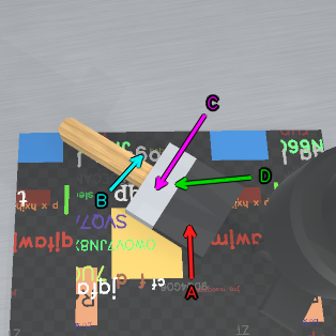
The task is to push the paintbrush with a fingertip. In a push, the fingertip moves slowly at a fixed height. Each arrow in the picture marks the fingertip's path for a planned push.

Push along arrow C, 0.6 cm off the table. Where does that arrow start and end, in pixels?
From (204, 115) to (157, 187)

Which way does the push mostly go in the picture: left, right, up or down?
down

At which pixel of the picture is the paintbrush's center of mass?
(158, 184)

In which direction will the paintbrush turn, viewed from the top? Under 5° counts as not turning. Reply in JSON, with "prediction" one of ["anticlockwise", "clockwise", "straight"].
{"prediction": "straight"}
